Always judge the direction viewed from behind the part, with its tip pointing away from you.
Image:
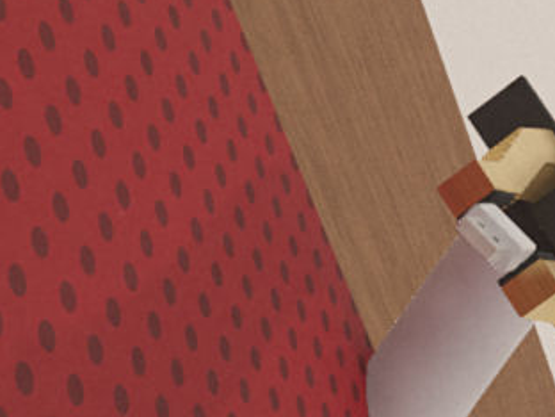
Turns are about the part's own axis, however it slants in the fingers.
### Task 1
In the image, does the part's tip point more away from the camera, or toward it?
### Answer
toward
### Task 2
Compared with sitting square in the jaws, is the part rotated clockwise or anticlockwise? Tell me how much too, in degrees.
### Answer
clockwise, 11°
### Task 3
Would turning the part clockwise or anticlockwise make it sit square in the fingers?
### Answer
anticlockwise
